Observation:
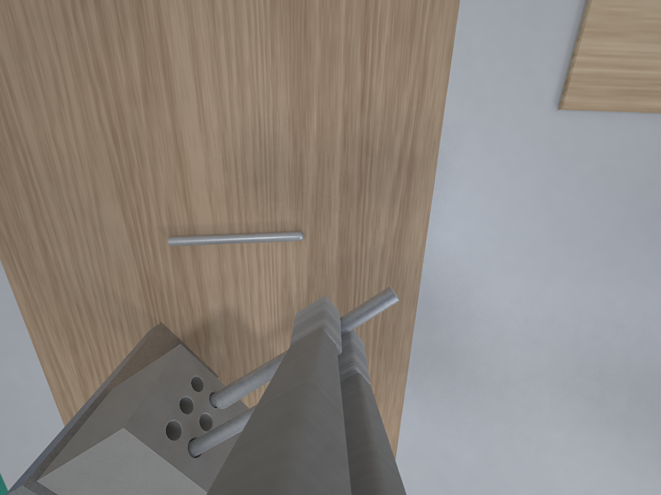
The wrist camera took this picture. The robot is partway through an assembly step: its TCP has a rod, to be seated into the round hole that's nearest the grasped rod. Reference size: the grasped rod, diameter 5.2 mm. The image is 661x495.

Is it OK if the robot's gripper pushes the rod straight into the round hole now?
Yes. It's lined up and straight, so push it straight in.
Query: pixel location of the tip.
(217, 404)
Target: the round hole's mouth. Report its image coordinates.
(174, 430)
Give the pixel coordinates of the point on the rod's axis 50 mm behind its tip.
(338, 328)
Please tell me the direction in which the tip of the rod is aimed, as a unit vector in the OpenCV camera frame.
[-0.81, 0.55, 0.17]
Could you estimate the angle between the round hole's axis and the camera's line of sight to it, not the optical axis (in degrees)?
43°
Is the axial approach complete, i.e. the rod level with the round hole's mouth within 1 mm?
No
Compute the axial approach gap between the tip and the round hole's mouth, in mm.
20.1 mm
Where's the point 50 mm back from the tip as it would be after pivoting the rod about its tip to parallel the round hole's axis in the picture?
(339, 332)
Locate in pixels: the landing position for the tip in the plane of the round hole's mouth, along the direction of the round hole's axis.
(174, 429)
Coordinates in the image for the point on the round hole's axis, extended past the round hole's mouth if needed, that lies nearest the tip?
(217, 405)
